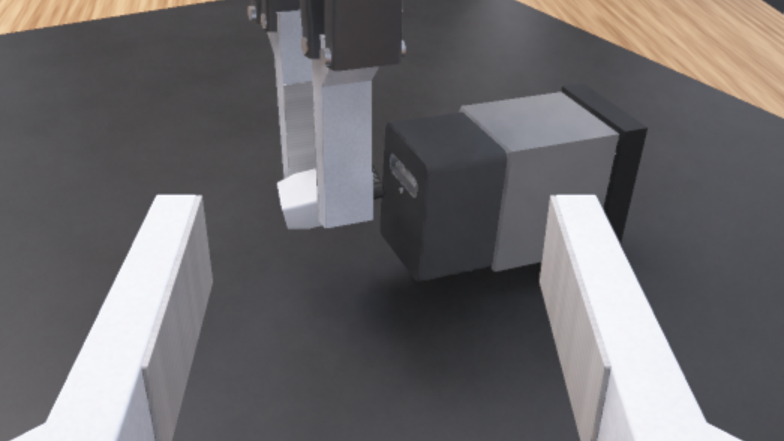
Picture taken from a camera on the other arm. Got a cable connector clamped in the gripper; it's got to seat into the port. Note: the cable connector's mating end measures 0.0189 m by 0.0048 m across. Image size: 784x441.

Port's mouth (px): (403, 175)
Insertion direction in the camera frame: [0.92, -0.17, 0.35]
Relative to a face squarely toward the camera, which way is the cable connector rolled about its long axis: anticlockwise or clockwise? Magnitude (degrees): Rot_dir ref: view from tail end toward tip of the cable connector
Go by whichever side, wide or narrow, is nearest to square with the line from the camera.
Clockwise, 24°
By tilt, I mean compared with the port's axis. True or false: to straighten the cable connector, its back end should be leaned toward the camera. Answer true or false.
true
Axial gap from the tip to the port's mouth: 8.8 mm
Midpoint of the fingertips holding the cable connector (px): (326, 200)
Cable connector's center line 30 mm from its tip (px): (285, 204)
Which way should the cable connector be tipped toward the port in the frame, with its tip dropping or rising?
dropping
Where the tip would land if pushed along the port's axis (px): (404, 175)
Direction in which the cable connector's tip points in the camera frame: [0.96, -0.26, 0.06]
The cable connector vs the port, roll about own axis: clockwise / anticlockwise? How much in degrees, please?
Anticlockwise, 10°
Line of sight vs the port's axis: 67°
